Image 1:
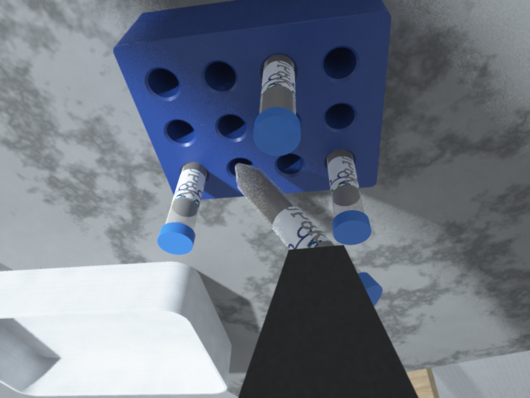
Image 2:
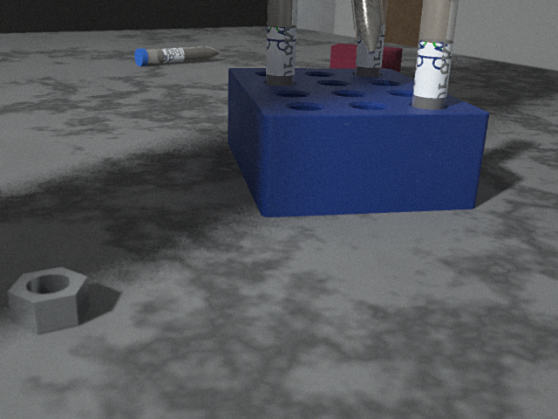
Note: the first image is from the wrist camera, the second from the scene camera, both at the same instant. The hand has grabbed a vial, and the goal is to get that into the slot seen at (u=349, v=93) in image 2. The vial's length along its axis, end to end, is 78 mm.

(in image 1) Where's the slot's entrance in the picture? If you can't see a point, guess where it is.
(231,128)
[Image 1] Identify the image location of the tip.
(238,166)
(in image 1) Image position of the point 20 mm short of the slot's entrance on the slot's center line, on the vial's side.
(226,156)
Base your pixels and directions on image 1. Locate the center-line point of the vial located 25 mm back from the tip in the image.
(268,199)
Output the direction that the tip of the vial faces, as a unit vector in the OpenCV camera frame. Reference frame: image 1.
[-0.50, -0.55, 0.67]
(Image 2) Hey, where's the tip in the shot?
(372,52)
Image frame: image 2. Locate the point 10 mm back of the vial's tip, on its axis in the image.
(369,29)
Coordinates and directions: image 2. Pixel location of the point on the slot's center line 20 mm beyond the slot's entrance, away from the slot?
(353,41)
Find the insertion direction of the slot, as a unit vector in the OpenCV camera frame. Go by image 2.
[-0.03, 0.93, 0.36]
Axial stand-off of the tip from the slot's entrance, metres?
0.015 m
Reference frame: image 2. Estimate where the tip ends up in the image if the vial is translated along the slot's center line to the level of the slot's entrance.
(368,92)
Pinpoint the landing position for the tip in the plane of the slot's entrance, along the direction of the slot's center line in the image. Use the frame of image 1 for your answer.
(241,144)
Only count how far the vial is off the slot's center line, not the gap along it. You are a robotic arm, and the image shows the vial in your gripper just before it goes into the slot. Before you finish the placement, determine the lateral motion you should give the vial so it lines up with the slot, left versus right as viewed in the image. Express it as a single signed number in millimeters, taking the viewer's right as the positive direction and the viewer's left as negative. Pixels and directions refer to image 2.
-8 mm
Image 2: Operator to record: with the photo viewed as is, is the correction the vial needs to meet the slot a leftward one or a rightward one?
Leftward
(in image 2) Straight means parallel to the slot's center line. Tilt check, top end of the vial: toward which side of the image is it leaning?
Left
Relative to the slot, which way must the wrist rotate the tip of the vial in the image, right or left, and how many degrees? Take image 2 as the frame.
Left, 10 degrees
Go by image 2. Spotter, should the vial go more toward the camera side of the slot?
Yes
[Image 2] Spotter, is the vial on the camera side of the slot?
No
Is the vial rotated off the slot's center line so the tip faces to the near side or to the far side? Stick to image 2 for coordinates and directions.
near side
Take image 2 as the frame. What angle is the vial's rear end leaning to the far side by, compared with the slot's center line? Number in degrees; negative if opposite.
31
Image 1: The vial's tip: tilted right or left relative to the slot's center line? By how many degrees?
left, 30°
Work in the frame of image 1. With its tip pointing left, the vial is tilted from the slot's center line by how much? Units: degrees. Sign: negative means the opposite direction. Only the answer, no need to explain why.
30
